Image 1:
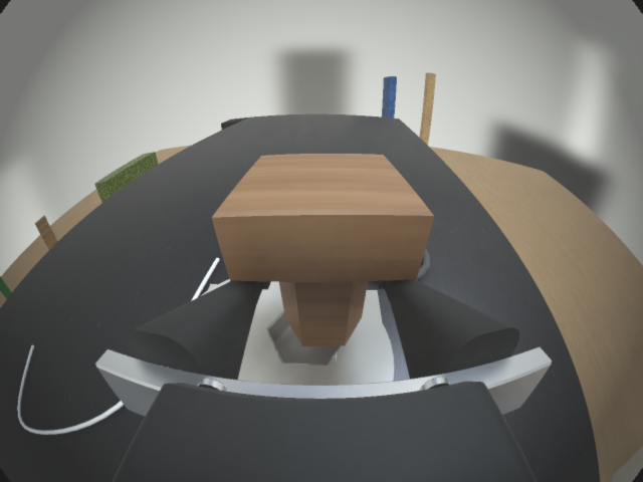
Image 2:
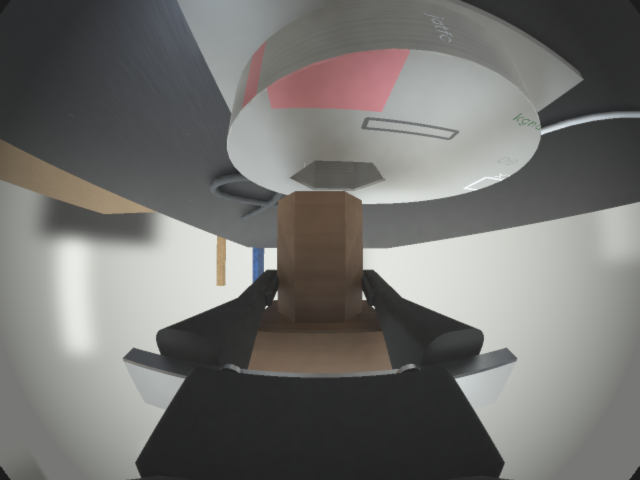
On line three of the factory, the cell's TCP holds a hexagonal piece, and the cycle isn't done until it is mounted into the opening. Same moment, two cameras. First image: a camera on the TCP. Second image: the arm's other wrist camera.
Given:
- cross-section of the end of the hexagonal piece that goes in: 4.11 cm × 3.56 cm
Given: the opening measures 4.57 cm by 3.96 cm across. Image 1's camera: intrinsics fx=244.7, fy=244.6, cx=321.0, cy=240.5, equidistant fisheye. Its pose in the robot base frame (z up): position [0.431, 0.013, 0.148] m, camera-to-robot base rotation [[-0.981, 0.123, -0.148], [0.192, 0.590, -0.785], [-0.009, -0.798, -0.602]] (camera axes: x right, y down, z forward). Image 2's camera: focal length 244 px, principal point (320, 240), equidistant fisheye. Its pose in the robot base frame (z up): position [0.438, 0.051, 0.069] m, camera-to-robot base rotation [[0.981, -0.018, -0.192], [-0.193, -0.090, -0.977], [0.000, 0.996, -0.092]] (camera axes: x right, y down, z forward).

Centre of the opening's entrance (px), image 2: (338, 178)

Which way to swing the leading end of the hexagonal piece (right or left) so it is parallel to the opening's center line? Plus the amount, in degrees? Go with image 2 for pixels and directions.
0 degrees
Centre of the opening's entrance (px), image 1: (307, 331)

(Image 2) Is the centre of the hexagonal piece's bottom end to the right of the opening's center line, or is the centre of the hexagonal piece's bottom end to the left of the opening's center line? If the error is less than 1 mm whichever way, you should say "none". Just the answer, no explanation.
Left
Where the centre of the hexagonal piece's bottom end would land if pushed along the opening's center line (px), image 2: (319, 179)
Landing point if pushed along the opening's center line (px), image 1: (323, 328)
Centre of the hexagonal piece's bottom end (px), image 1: (323, 318)
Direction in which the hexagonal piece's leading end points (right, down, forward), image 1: [0.01, 0.82, 0.57]

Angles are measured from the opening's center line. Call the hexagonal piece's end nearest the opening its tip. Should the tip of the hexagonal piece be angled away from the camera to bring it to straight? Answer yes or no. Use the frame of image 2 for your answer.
yes

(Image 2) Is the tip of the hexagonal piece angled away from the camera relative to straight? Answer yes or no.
no
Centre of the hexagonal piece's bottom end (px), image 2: (319, 200)
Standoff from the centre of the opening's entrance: 10.6 mm
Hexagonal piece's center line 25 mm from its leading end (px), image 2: (319, 251)
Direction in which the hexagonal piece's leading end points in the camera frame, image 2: [0.00, -1.00, 0.05]
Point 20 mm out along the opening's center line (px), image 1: (305, 310)
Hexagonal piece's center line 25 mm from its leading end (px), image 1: (323, 285)
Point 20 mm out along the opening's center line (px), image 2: (339, 218)

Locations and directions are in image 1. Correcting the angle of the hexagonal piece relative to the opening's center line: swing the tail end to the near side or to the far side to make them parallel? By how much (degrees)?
Near side, 2 degrees

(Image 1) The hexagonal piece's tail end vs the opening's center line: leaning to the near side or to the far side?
Far side
